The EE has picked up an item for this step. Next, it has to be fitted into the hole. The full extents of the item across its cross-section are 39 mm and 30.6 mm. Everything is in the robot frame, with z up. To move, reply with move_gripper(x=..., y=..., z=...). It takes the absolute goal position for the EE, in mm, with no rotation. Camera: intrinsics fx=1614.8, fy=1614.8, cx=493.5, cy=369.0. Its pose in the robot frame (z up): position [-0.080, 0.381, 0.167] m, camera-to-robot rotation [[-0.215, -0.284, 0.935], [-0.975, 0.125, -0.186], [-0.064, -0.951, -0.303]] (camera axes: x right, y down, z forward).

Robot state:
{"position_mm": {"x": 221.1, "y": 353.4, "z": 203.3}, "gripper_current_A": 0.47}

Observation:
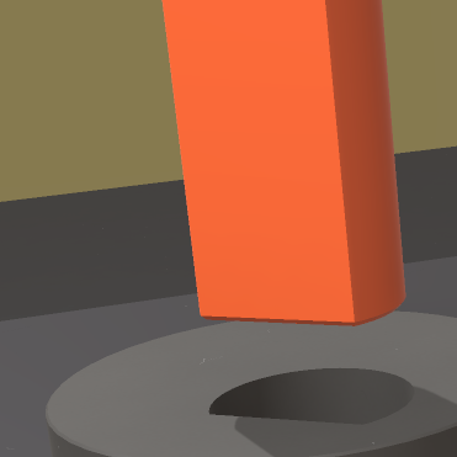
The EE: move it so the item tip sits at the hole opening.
move_gripper(x=220.9, y=353.7, z=185.0)
